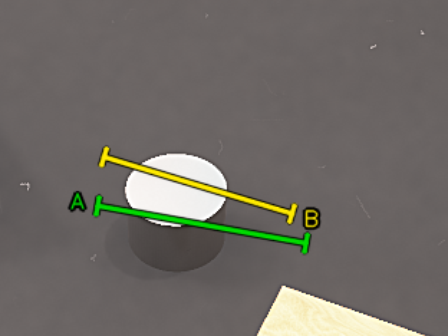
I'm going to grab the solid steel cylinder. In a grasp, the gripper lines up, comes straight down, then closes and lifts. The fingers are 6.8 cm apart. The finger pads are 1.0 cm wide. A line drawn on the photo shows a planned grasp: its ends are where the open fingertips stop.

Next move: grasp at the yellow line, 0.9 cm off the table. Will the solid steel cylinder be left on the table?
Yes
